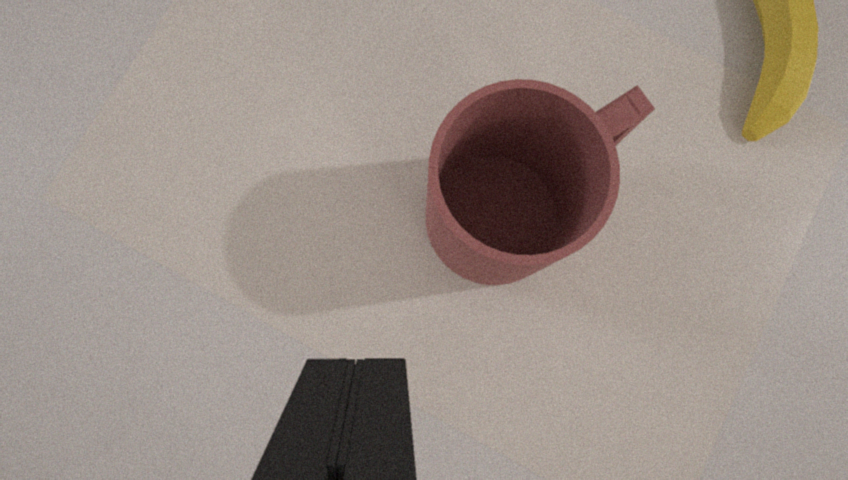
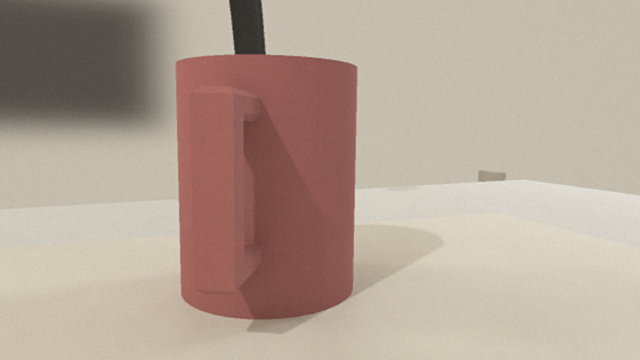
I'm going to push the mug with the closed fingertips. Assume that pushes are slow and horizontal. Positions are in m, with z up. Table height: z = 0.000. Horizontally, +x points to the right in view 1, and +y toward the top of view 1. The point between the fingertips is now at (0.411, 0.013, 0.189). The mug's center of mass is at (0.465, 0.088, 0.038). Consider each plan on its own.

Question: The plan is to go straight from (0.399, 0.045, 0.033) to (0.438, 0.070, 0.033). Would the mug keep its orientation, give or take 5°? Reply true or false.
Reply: true

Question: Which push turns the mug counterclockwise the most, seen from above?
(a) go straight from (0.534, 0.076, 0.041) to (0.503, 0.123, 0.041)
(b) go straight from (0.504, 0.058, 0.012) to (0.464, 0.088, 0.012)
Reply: (a)
